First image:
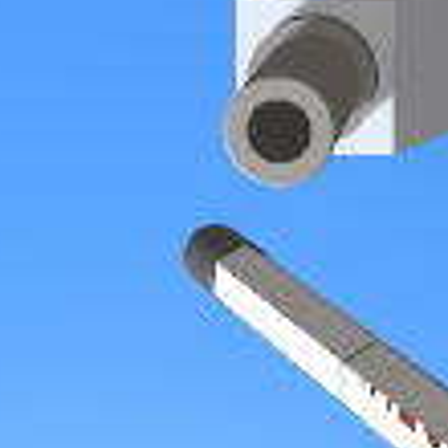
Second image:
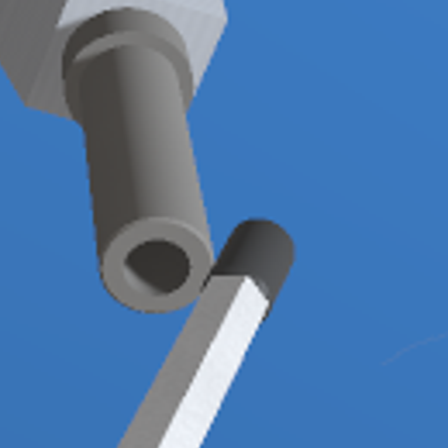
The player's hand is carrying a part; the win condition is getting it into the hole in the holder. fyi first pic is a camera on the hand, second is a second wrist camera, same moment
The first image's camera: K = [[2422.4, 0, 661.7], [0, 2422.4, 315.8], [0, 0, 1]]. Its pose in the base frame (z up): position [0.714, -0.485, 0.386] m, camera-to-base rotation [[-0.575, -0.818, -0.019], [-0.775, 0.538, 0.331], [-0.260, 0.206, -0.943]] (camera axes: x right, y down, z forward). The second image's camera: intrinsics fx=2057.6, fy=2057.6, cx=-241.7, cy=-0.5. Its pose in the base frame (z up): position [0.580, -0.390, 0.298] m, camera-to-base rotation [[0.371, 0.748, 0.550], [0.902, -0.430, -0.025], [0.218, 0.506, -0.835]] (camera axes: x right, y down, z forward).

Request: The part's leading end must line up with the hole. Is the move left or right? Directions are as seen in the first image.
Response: right

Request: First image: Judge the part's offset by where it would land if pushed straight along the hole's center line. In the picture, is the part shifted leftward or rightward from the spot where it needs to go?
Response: It's shifted leftward.

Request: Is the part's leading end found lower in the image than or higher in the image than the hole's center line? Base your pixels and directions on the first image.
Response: lower

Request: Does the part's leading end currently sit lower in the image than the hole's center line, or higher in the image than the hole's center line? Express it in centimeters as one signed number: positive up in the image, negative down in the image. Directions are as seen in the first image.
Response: -1.24

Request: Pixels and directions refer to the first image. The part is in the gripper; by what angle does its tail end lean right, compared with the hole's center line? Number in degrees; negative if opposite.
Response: +21

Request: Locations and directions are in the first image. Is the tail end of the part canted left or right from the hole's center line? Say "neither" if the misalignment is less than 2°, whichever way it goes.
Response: right

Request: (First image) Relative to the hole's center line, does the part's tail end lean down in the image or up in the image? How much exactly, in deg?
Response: 0°

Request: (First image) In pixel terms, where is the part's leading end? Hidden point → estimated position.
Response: (213, 253)

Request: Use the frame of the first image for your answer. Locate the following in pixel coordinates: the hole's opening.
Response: (279, 131)

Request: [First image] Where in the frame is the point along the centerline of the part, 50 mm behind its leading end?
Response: (338, 351)

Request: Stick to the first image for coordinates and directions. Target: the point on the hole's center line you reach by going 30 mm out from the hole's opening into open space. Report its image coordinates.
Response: (251, 174)

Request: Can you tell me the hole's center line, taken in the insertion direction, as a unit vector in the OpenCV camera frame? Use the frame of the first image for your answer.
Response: [-0.06, -0.22, 0.97]

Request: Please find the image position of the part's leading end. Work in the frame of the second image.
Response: (263, 245)

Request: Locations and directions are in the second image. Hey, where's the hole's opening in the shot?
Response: (156, 267)

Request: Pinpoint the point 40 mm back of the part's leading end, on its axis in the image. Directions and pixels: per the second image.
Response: (170, 425)

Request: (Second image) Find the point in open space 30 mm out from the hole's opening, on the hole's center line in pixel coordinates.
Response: (182, 429)

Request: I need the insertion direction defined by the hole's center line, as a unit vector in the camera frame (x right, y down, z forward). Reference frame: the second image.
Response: [0.09, -0.44, 0.89]

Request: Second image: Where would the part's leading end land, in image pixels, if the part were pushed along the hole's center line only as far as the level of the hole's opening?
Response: (251, 195)

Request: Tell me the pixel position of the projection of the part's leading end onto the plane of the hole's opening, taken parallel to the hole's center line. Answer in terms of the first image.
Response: (224, 235)

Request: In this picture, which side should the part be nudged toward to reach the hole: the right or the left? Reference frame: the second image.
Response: It should be nudged toward the left.
